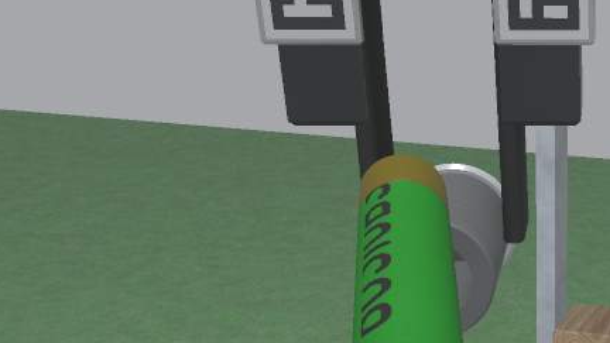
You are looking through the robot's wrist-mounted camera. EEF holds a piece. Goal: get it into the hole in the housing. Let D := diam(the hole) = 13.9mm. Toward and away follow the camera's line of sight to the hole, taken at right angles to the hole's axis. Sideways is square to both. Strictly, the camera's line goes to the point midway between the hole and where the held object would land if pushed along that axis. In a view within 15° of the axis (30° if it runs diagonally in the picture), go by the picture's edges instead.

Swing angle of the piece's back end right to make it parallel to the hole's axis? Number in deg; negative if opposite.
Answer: -13
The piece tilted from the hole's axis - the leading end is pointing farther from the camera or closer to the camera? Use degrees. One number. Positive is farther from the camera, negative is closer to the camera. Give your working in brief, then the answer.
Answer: Leading end at (403, 191)
30 mm back along its center line: (406, 284)
If it were straight, that would be at (364, 249)
The difference has a component of 14.2 px farther from the camera
At about 6.9 px/mm, that's 14.2 / 6.9 = 2.1 mm
Its back end leans asin(2.1 / 30) = 4° that way, so its leading end points closer to the camera
Answer: -4
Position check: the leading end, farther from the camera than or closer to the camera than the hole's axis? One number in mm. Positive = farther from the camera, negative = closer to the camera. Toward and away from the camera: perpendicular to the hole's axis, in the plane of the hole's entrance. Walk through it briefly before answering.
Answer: Leading end at (403, 191), hole at (431, 280)
Gap along the axis ≈ 7.0 mm
Pushed straight in, it lands at (410, 181)
Its miss has a component of 77.5 px closer to the camera
Scale that way ≈ 5.62 px/mm
Offset = 77.5 / 5.62 = 13.8 mm
Answer: -13.8
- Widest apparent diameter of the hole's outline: 83 px
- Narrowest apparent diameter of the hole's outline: 75 px
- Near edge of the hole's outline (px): (450, 247)
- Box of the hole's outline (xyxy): [390, 242, 472, 318]
